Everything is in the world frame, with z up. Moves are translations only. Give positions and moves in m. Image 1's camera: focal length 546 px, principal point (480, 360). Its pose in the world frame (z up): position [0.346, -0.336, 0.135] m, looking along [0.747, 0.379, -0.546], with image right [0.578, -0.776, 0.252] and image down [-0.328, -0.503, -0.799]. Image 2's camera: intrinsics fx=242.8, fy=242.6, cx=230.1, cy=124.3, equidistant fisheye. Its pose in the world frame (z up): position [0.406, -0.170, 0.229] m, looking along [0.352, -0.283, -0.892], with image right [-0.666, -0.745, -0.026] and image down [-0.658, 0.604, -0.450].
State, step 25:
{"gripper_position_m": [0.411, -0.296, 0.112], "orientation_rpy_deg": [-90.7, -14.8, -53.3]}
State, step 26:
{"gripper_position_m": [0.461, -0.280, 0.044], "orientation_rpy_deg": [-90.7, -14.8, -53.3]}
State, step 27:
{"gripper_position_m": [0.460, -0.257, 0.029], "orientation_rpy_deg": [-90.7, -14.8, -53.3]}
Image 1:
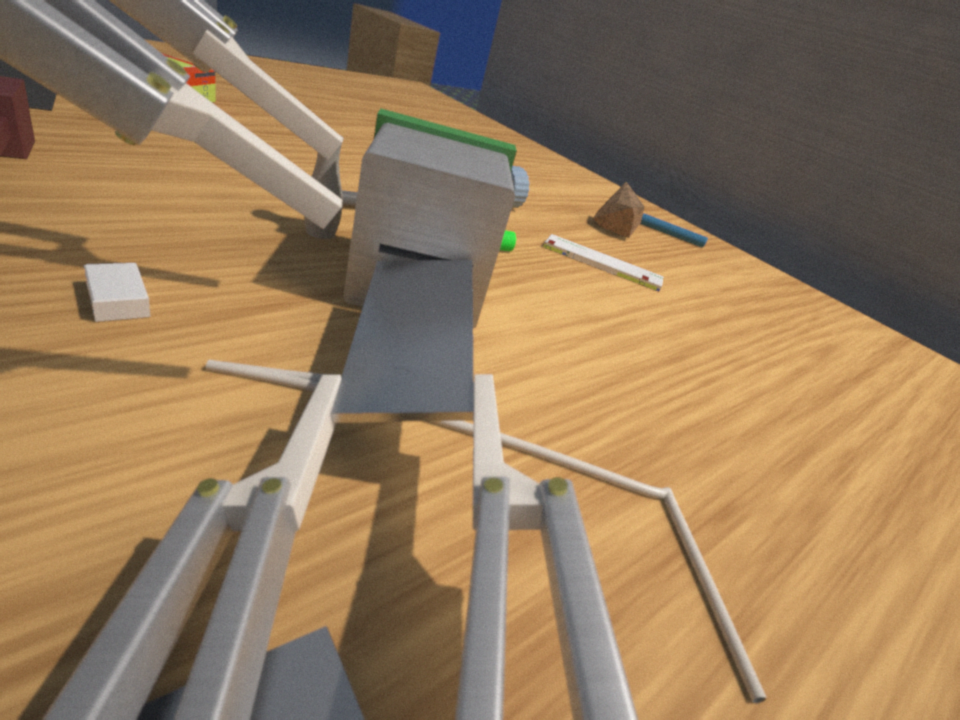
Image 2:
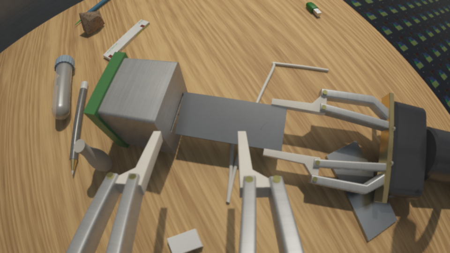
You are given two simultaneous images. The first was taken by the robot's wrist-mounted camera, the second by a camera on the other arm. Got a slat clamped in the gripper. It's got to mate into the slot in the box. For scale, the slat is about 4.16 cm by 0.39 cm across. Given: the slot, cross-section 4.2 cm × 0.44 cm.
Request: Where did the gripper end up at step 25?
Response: [0.411, -0.296, 0.112]
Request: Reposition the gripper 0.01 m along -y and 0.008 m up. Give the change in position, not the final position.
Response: [0.000, -0.010, 0.008]
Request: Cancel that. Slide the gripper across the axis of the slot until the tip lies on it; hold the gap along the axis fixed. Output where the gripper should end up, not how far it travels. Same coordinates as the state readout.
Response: [0.460, -0.257, 0.031]
